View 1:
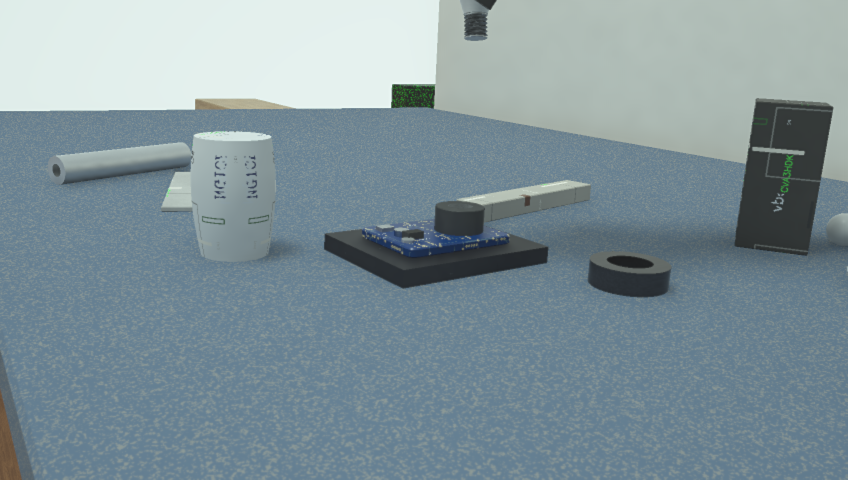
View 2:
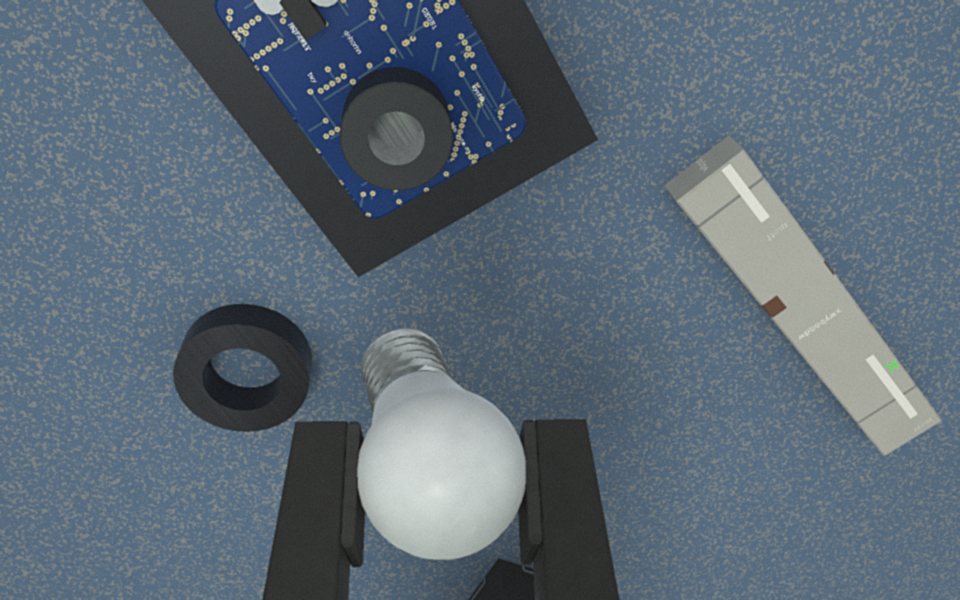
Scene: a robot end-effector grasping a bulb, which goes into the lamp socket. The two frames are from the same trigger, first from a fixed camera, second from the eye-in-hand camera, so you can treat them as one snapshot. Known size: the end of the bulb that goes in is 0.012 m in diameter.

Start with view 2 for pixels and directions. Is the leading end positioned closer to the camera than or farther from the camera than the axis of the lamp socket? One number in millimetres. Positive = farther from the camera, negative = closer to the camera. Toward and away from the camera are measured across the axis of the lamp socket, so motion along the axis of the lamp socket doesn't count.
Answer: 3
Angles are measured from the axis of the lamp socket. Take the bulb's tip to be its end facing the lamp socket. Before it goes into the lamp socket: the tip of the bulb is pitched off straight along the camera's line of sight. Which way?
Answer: Away from the lens
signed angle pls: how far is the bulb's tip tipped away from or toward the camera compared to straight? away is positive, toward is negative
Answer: +2°
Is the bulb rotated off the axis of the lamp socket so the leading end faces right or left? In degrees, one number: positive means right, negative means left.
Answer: -11
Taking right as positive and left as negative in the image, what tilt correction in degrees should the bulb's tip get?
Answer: 11°
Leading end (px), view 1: [475, 38]
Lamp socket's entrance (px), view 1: [460, 205]
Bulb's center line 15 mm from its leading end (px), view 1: [475, 8]
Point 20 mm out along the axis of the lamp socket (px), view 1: [462, 168]
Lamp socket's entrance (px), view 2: [396, 138]
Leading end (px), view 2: [400, 361]
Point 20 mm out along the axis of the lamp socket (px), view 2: [397, 171]
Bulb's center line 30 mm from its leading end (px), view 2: [452, 500]
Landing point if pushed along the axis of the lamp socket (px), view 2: [397, 151]
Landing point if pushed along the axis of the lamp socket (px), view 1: [465, 206]
